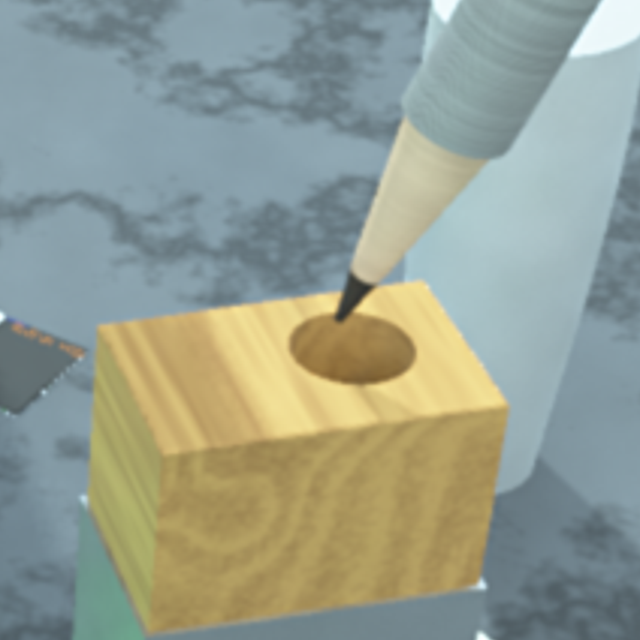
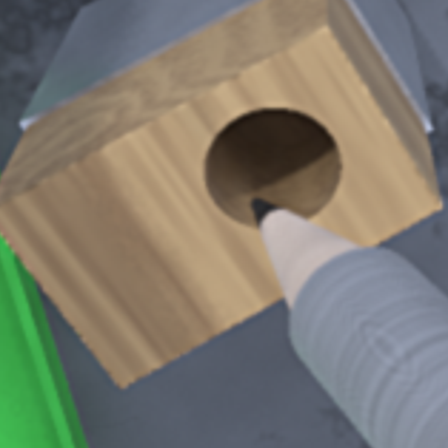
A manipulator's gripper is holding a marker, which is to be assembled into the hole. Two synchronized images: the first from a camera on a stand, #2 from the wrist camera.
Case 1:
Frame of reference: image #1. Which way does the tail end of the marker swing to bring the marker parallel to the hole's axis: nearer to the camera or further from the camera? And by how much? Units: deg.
further, 1°
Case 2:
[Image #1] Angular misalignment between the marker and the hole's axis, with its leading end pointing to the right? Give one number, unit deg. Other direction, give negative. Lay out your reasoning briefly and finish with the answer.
Leading end at (338, 319)
50 mm back along its center line: (472, 95)
If it were straight, that would be at (369, 70)
The difference has a component of 105.8 px to the right
At about 6.52 px/mm, that's 105.8 / 6.52 = 16.2 mm
Its tail end leans asin(16.2 / 50) = 19° that way, so its leading end points to the left
Answer: -19
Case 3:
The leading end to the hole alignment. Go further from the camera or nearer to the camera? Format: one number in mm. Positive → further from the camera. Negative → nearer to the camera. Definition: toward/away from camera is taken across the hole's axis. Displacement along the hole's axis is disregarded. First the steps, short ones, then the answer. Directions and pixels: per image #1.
Image #1: leading end at (338, 319), hole at (351, 348)
Image #2: leading end at (256, 203), hole at (273, 169)
Let g be the gap along the axis, d the offset away from image #1's camera, and s the offset to the right in image #1
s ≈ -2.8 mm
In image #1 it looks 4.7 mm out along the axis: 0.81 g + 0.59 d = 4.7
In image #2 it looks 5.5 mm out along the axis: 0.36 g - 0.92 d - 0.15 s = 5.5
Solving: g = 7.6 mm, d = -2.5 mm
Answer: 2.5
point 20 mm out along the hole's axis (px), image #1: (363, 254)
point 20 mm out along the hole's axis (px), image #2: (270, 216)
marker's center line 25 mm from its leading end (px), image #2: (309, 259)
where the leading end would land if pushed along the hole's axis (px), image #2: (257, 185)
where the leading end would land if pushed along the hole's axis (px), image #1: (334, 354)
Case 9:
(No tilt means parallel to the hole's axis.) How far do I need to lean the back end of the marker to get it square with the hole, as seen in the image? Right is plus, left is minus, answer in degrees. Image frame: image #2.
-19°
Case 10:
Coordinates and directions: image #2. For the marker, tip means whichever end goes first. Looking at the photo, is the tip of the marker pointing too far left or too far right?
It's pointing too far left.
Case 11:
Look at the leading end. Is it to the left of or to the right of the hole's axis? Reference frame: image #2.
left
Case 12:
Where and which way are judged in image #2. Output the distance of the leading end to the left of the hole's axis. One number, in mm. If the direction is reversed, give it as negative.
2.3
